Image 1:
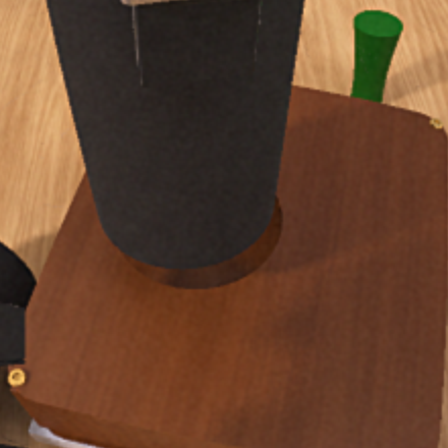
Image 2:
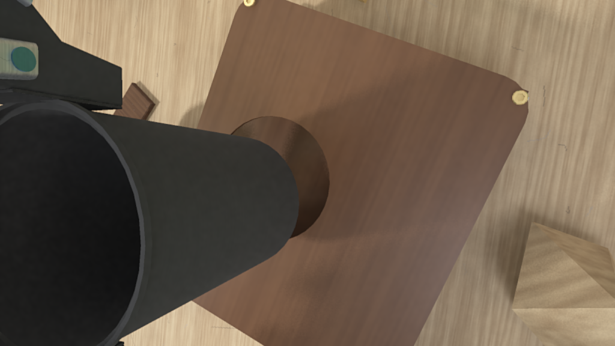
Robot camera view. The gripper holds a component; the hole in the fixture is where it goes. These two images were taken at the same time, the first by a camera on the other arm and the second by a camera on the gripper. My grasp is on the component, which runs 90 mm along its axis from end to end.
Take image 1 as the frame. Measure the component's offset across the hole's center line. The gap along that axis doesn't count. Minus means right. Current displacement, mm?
3.5 mm
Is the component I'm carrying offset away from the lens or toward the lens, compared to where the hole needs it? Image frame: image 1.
It's offset toward the lens.
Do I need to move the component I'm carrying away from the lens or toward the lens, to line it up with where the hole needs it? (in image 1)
I need to move it away from the lens.
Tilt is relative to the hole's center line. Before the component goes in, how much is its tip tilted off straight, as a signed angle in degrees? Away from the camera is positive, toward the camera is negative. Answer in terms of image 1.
-3°
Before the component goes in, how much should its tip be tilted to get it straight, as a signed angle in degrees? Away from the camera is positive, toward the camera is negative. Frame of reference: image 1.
+3°
